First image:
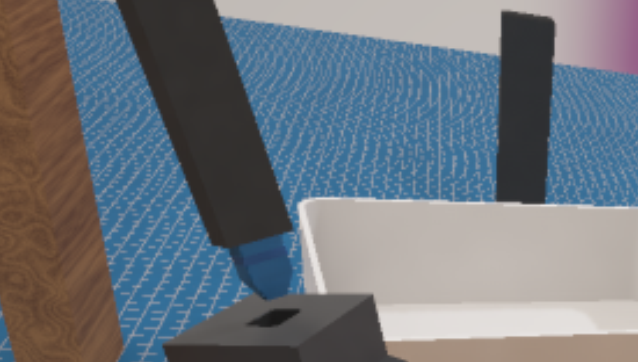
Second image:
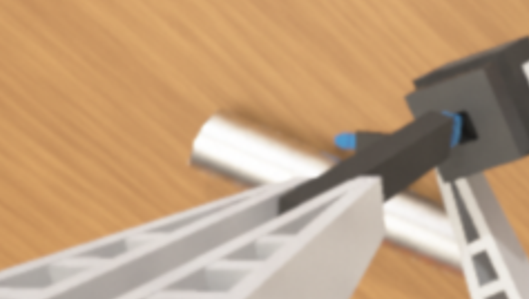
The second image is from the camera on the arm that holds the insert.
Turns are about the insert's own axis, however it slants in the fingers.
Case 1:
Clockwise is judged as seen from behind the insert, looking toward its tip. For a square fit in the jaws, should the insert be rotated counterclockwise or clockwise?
counterclockwise

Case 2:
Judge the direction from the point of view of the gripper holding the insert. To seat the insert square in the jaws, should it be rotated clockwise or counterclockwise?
counterclockwise
